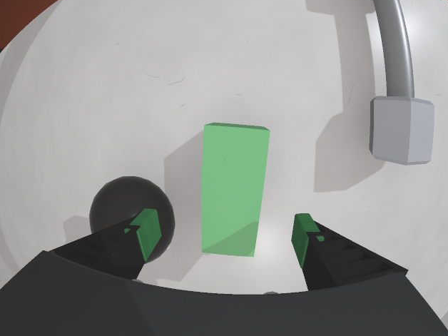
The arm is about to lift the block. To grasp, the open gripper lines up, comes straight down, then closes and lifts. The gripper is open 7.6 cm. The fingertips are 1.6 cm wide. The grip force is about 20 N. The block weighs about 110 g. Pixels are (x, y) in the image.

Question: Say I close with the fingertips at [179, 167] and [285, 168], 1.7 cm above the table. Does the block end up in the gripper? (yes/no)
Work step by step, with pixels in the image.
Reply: Way in: clear.
The fingers overlap it by 2.1 cm from their tips.
Width at the pads: 3.8 cm
Once gripped, the pads press on it head-on.
Weight: about 110 g
Center of mass: [232, 189], 1.5 cm horizontally from the middle of where it's gripped
The pads can hold that.
Answer: yes
